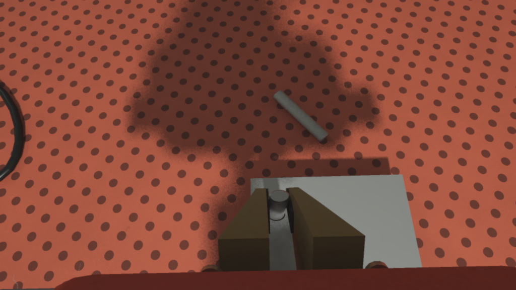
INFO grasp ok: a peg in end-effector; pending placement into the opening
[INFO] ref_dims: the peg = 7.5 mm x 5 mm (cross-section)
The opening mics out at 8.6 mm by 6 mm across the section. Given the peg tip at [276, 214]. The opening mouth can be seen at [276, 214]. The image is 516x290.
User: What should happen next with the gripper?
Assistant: It's lined up and straight, so push it straight in.
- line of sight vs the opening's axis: 10 degrees
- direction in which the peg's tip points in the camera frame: [0.02, 0.39, 0.92]
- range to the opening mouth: 15.1 cm

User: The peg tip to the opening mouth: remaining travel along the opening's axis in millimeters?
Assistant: Can't tell exactly from nearly end-on: roughly 0 to 13 mm. A look from the side would settle it.
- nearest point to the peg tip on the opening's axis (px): [276, 214]
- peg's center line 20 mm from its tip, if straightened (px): [277, 207]
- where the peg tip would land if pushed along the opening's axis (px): [276, 215]
